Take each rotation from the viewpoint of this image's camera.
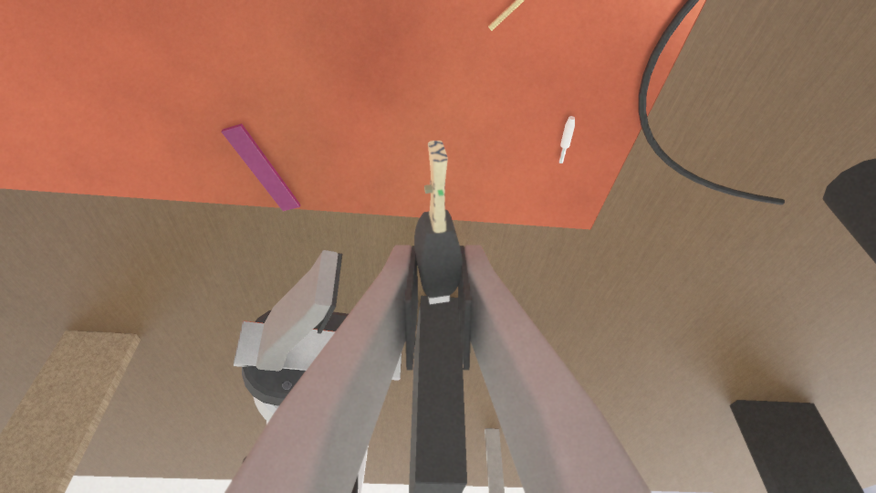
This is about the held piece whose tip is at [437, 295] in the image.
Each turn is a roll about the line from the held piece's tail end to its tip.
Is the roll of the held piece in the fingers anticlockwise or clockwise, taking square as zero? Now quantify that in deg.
Anticlockwise, 10.2 degrees
